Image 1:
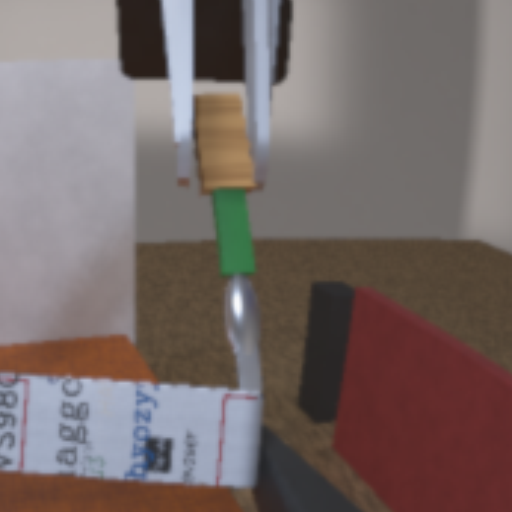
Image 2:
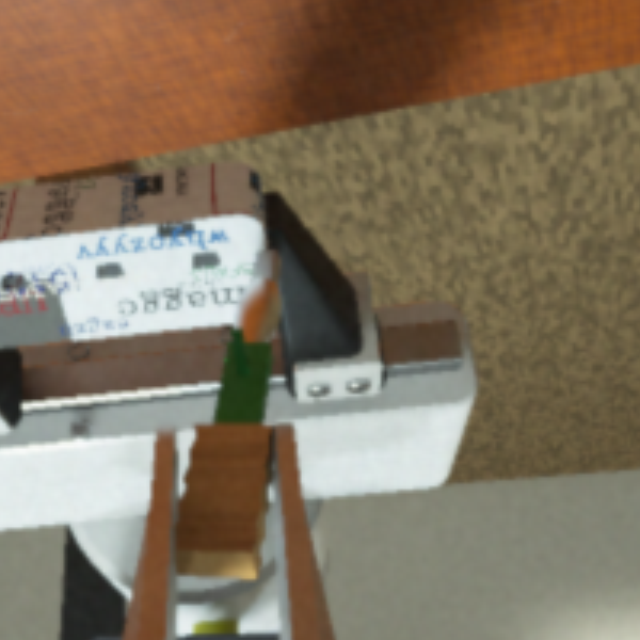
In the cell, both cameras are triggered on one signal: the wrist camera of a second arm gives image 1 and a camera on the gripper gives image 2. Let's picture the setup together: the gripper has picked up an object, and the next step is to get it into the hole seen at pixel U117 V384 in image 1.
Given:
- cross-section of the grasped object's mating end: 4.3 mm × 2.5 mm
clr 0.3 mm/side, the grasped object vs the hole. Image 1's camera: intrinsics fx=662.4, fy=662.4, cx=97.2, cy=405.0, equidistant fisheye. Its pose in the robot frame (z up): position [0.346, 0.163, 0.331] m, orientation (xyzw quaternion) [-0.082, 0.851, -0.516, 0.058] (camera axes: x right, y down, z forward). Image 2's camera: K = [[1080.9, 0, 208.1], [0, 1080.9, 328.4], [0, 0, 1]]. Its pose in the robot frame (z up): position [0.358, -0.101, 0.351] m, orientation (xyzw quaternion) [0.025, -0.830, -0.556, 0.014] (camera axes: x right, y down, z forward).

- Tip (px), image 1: (250, 391)
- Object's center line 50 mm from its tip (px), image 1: (220, 139)
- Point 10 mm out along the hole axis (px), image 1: (120, 330)
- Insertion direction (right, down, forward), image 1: [-0.07, 1.00, 0.00]
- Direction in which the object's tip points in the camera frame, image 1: [0.09, 1.00, 0.00]
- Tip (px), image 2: (267, 256)
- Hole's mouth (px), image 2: (109, 270)
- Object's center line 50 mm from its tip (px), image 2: (224, 503)
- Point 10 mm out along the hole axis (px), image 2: (105, 310)
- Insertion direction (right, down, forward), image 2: [-0.02, -0.64, 0.77]
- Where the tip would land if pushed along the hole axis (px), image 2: (267, 254)
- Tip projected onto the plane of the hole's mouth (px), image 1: (249, 394)
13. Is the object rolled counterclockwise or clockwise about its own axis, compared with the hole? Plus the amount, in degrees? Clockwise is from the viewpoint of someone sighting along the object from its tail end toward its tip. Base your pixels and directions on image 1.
Unclear from this view: somewhere between 28° clockwise and 6° counterclockwise. A closer look or another angle would help.
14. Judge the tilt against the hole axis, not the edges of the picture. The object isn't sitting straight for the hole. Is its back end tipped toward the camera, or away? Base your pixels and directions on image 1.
Toward
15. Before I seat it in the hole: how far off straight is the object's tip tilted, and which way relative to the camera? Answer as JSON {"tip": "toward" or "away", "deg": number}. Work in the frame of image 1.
{"tip": "away", "deg": 2}
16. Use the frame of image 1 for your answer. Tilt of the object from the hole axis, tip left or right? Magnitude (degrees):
Right, 9°
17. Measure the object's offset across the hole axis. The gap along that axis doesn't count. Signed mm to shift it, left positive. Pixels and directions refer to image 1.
24.9 mm
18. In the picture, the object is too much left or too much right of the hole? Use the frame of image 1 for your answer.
Too much right
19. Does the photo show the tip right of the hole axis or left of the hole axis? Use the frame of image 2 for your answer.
Right
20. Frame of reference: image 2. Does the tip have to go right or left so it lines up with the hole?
Left
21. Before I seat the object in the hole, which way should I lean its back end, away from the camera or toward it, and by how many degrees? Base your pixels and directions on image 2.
Toward the camera, by 2 degrees.
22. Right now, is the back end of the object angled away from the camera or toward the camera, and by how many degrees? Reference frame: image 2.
Away from the camera, 2 degrees
